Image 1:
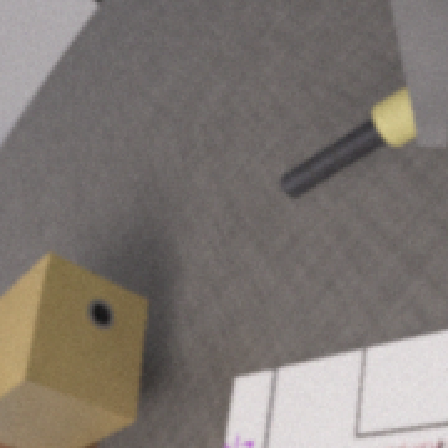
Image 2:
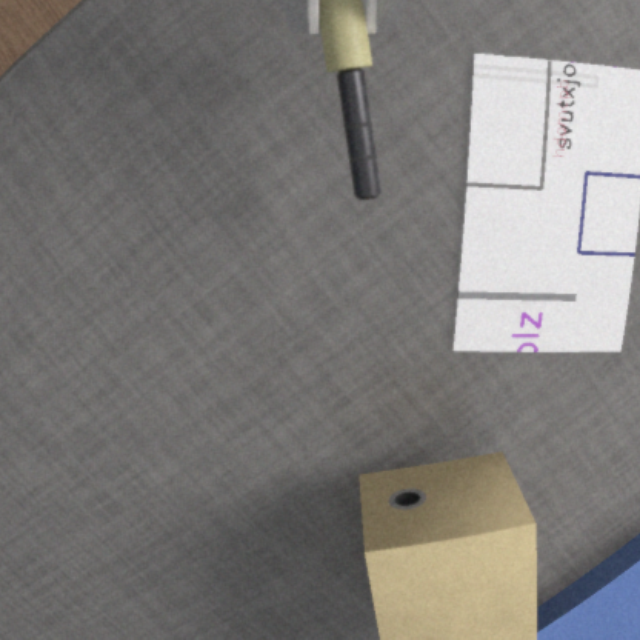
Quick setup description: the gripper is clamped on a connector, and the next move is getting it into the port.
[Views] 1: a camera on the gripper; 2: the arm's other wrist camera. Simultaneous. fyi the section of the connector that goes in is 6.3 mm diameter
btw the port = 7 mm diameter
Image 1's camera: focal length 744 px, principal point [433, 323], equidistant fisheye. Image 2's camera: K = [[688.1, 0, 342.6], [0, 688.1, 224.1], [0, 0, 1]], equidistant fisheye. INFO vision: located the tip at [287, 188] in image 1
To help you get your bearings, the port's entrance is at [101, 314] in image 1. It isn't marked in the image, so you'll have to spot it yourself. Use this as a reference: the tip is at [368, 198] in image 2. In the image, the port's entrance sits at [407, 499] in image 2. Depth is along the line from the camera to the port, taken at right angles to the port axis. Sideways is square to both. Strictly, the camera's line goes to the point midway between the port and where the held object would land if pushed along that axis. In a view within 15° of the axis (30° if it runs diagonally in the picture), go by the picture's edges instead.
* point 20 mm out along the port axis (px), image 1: [137, 287]
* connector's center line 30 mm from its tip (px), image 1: [387, 125]
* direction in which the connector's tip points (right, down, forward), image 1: [-0.81, 0.36, 0.46]
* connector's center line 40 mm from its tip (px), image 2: [343, 25]
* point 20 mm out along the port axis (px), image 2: [398, 434]
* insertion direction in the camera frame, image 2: [0.15, 0.97, 0.17]
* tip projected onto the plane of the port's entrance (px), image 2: [409, 499]
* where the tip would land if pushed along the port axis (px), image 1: [100, 315]
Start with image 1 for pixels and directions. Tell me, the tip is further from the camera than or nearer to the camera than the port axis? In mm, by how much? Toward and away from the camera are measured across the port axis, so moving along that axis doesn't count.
nearer, 0.6 mm
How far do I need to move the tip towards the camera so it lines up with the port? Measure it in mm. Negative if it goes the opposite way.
-0.6
